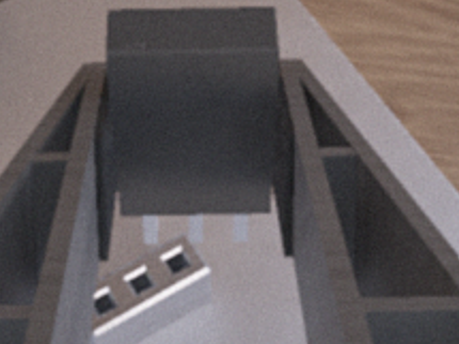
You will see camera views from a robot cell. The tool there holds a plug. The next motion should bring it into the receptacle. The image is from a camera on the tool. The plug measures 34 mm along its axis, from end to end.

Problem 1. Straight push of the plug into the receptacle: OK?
Not yet. Swing the plug's tail end 3° left and 8° closer to the camera, pivoting on its tip. Turn it 30° counterclockwise, as seen from its tail end. Move the plug 7.1 mm left. Then guide it straight in.

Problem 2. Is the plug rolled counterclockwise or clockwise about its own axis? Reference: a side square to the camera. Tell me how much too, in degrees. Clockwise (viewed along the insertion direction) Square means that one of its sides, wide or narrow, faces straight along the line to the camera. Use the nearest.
0°
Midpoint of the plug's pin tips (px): (195, 237)
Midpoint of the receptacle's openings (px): (140, 281)
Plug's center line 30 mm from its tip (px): (192, 57)
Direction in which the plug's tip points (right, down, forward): [0.01, 0.69, 0.72]
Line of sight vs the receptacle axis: 25°
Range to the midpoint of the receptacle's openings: 15.1 cm
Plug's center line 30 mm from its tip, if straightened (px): (184, 93)
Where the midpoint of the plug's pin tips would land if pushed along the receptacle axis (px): (198, 272)
